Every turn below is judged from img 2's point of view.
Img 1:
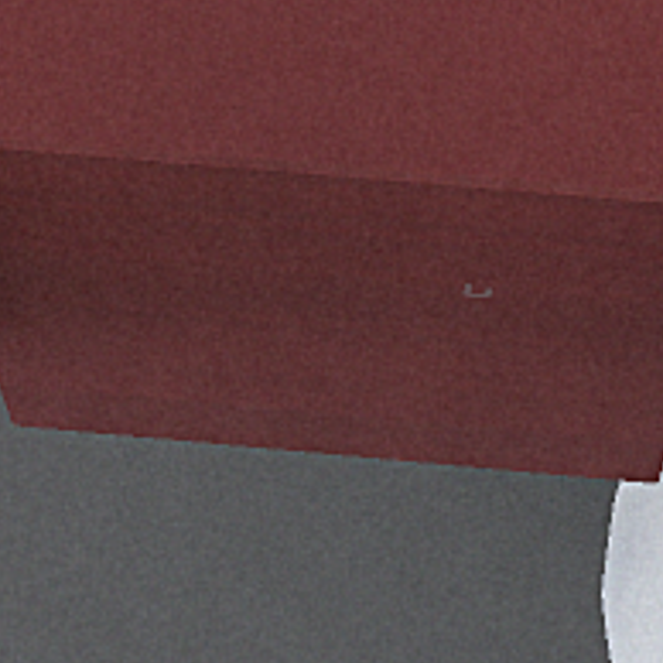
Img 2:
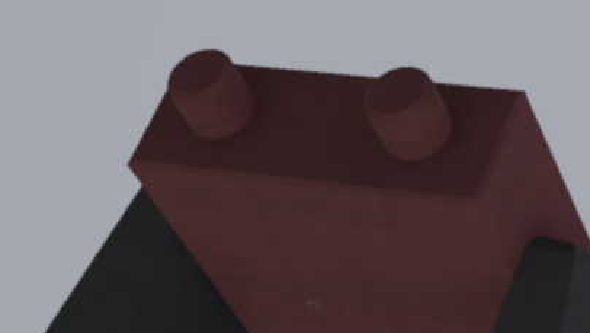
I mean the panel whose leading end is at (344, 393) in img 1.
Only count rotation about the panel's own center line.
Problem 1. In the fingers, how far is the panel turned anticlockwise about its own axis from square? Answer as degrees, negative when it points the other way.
6
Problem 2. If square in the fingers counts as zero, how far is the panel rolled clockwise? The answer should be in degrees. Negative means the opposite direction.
-6
